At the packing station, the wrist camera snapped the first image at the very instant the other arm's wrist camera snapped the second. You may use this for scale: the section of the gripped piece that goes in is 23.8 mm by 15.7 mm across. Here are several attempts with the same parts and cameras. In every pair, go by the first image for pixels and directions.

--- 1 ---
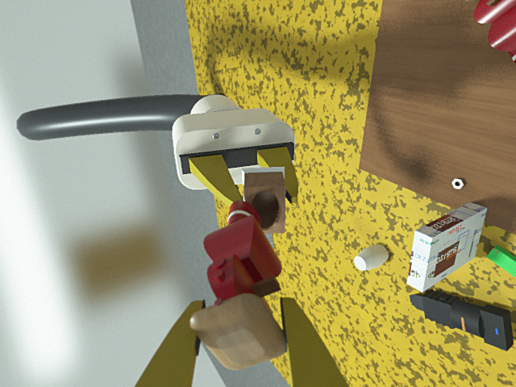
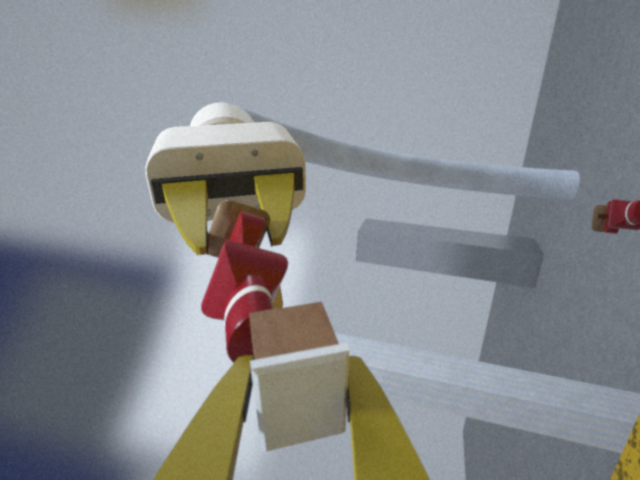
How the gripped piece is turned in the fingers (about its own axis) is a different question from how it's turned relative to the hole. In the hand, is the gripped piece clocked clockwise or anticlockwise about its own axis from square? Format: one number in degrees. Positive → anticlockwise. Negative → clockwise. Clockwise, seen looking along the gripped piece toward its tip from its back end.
24.8

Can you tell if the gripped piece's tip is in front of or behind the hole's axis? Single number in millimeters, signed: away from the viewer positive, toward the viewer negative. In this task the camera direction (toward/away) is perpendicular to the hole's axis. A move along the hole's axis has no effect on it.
2.1

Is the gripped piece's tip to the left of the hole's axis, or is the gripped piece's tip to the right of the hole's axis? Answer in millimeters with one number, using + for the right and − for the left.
-11.5

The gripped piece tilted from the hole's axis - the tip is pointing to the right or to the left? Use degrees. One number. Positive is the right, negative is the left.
0.0

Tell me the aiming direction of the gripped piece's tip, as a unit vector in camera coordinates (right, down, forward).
[-0.02, -0.46, 0.89]

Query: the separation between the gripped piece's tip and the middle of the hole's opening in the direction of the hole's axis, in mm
2.2

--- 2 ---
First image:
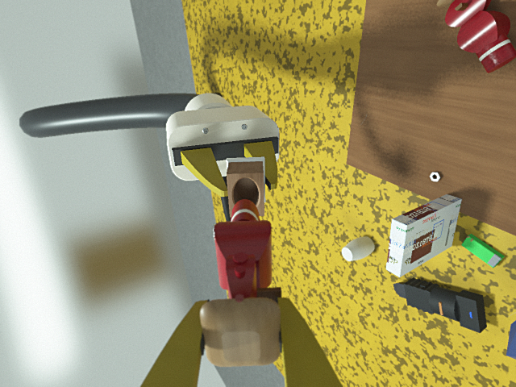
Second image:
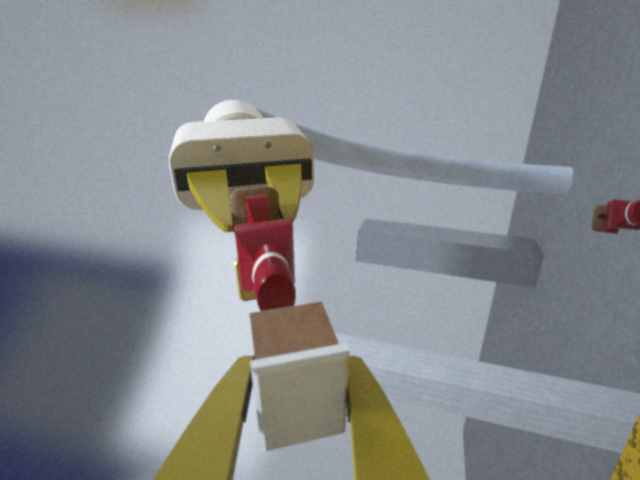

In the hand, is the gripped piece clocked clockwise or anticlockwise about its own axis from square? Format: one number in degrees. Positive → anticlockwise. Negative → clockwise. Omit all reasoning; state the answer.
0.0

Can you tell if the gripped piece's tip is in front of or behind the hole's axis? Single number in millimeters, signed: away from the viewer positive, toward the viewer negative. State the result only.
0.0

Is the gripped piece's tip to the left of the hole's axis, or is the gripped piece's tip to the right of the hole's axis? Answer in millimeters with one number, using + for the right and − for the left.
0.0

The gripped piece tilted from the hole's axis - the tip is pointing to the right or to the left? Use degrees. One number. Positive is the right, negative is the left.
0.0

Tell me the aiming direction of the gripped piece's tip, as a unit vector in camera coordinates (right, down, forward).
[-0.02, -0.46, 0.89]

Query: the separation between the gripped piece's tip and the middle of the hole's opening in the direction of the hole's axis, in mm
25.4

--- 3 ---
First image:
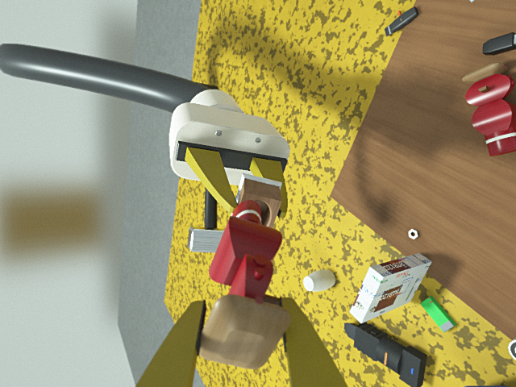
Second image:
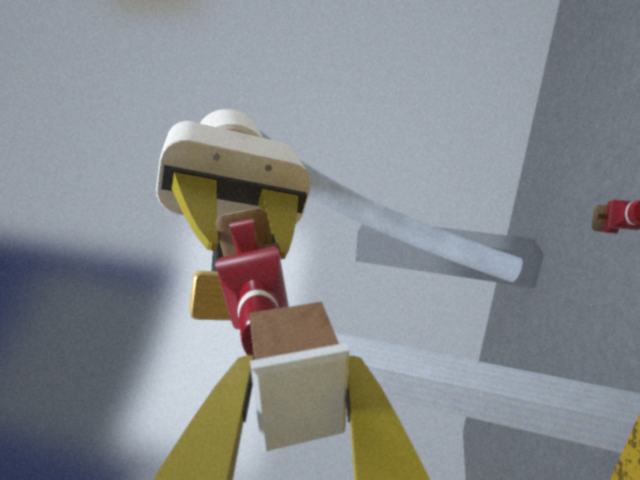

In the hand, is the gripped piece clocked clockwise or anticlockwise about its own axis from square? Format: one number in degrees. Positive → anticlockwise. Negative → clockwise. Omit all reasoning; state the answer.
-22.6

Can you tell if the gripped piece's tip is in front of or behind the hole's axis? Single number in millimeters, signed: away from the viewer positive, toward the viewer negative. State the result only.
-6.7

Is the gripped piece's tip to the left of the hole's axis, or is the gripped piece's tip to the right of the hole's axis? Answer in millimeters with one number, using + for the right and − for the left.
-5.9

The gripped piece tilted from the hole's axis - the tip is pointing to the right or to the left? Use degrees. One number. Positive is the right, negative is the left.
0.0

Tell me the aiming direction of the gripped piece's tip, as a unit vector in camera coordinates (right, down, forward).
[-0.02, -0.46, 0.89]

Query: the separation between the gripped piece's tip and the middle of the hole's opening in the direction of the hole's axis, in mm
8.3
